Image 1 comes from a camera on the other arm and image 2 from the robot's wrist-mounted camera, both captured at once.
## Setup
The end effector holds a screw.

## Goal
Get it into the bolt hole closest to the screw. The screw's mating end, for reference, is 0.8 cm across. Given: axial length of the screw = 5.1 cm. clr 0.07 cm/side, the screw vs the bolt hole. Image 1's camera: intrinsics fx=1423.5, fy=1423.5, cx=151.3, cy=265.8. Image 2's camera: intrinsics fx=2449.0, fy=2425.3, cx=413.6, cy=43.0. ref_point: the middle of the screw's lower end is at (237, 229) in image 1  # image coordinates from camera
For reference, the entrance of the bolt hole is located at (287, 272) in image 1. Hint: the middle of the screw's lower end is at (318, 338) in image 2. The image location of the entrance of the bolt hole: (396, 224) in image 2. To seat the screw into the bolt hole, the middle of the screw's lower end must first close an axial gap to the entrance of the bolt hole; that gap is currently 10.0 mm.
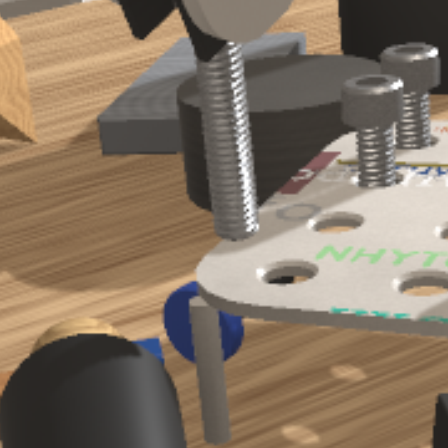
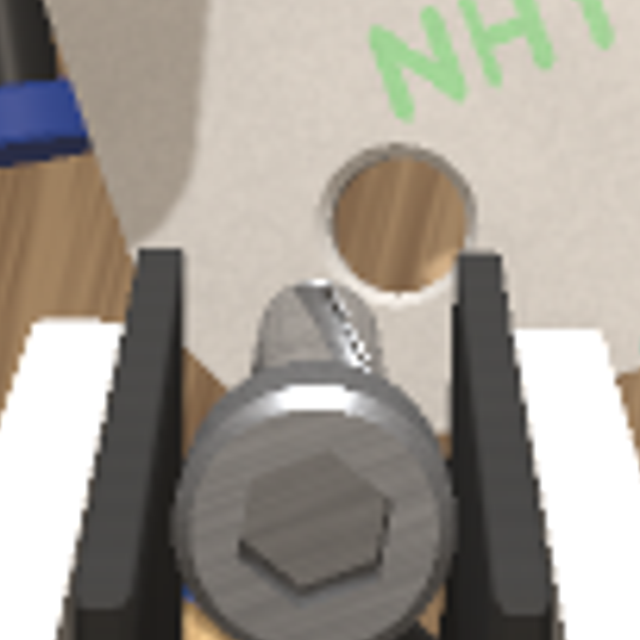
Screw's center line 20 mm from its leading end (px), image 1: (226, 128)
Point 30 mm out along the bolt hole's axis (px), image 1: (273, 109)
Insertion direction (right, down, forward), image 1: [0.11, 0.92, 0.37]
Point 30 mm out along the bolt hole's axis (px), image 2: (332, 205)
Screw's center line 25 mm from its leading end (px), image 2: (317, 413)
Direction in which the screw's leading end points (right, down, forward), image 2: [-0.04, -0.04, 1.00]
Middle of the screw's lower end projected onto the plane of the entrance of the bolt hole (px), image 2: (340, 336)
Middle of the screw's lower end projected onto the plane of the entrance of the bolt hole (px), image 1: (242, 282)
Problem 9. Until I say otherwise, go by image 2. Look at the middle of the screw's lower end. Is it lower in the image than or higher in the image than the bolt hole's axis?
Lower
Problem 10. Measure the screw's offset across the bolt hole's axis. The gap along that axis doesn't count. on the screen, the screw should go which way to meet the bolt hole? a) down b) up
b
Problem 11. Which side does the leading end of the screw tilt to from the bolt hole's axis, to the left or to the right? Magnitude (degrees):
8.5 degrees left
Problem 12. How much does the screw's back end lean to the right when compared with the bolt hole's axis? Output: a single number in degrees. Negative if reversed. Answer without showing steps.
8.5
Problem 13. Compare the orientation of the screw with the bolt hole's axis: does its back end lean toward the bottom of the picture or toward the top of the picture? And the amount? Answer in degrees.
8.9 degrees down
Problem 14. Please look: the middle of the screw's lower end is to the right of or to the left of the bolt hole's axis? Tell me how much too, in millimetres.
3.8 mm left
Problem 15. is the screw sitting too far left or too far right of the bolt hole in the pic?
too far left
